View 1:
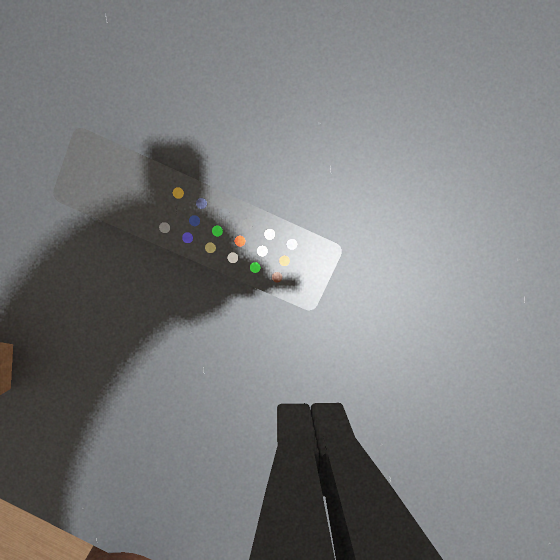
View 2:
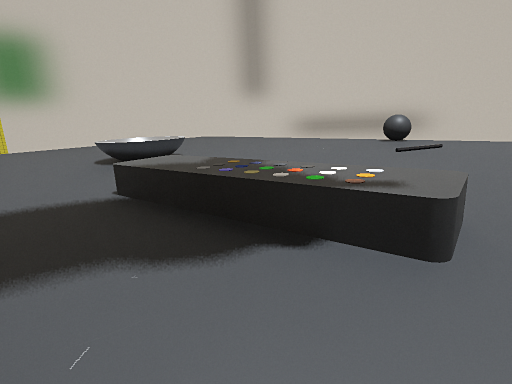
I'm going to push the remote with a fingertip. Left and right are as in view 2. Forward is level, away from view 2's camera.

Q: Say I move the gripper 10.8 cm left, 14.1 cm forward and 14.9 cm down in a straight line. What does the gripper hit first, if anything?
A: The remote
